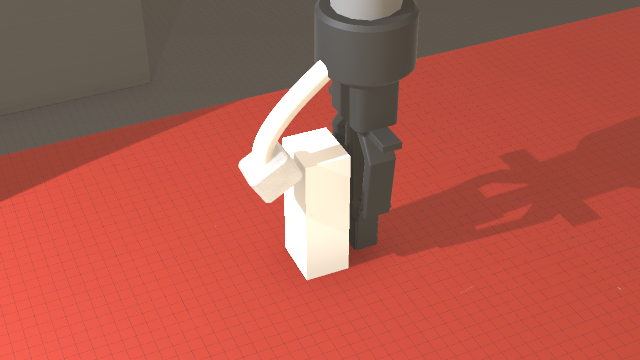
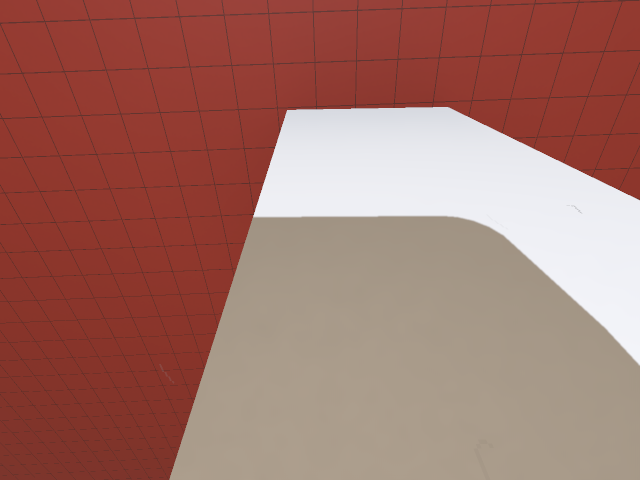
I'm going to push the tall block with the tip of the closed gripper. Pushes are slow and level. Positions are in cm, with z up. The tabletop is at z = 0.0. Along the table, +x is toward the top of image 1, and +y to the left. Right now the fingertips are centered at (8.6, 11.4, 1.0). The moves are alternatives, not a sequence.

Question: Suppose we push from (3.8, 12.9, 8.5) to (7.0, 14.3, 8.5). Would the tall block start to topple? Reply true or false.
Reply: true

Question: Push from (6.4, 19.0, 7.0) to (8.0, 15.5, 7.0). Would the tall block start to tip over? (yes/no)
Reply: yes
